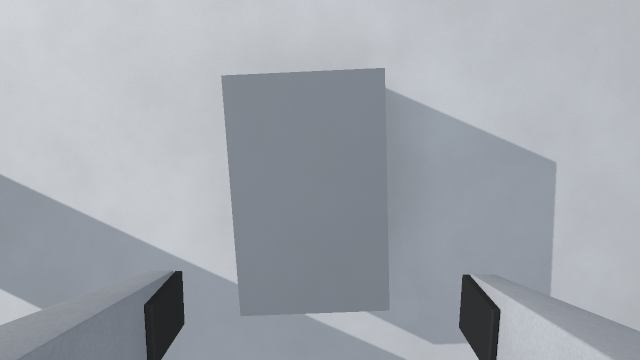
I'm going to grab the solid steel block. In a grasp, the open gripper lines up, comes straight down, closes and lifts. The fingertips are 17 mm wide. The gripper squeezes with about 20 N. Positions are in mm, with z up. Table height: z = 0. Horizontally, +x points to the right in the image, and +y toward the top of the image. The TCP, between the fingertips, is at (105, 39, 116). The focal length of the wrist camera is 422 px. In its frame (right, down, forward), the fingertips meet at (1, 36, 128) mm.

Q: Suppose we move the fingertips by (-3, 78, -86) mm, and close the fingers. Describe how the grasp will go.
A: It slips out of the fingers as they lift.

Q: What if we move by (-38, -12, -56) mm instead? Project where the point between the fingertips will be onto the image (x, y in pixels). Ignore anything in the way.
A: (236, 268)

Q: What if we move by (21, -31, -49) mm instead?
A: (371, 317)
